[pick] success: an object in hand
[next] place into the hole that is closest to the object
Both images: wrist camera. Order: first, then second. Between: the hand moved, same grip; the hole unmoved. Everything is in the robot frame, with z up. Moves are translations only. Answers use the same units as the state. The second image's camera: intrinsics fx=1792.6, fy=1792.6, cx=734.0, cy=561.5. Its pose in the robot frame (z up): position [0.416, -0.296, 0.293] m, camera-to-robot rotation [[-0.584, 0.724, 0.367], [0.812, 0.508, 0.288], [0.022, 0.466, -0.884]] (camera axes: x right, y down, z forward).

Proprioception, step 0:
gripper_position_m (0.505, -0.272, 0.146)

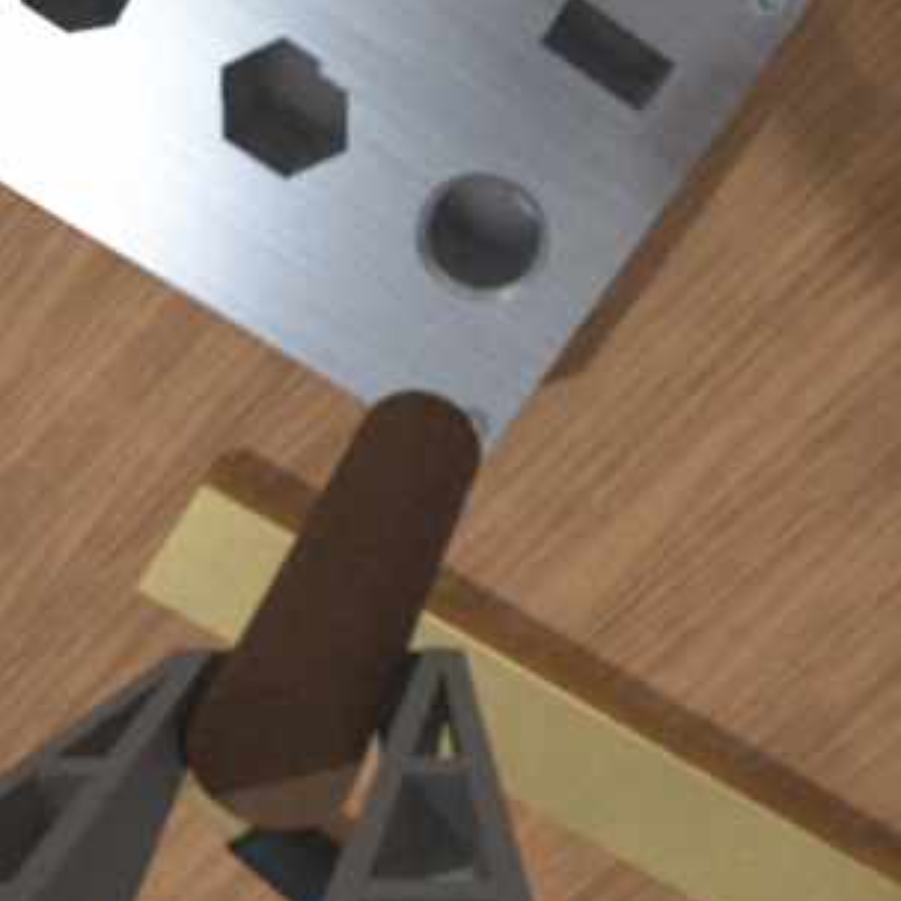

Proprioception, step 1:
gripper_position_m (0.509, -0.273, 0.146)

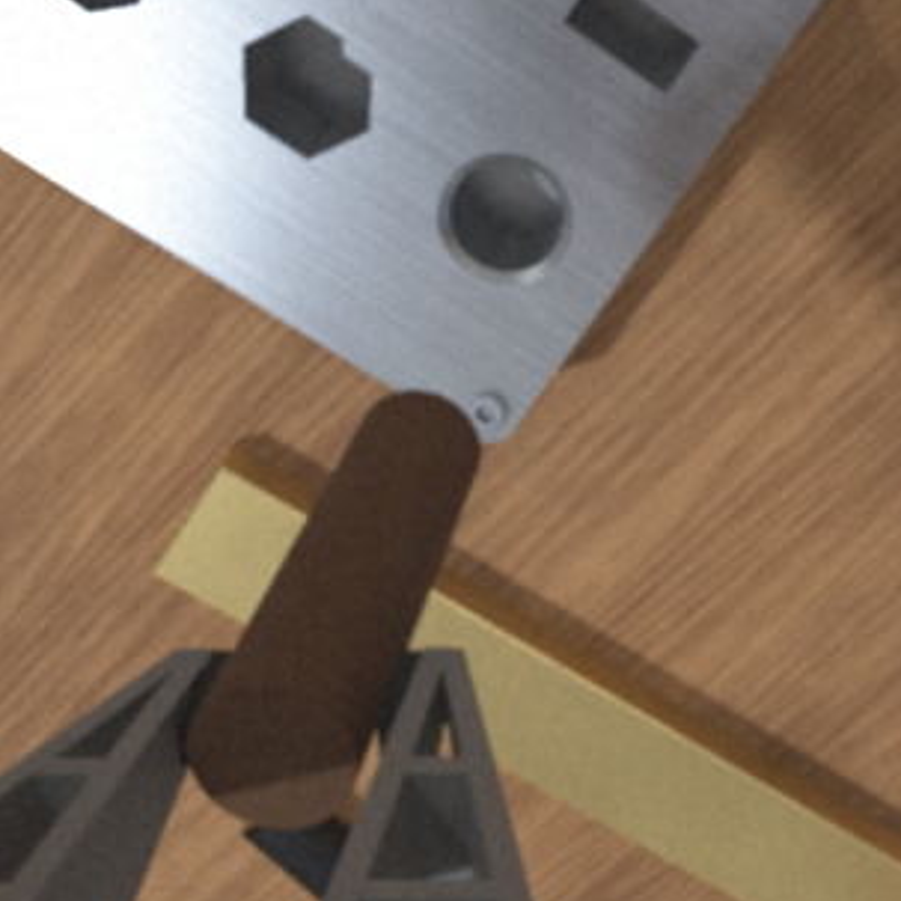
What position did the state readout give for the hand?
(0.509, -0.273, 0.146)
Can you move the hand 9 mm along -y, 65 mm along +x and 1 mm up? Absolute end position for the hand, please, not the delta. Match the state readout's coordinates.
(0.574, -0.282, 0.147)
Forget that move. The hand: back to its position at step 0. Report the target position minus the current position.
(-0.004, 0.001, 0.000)
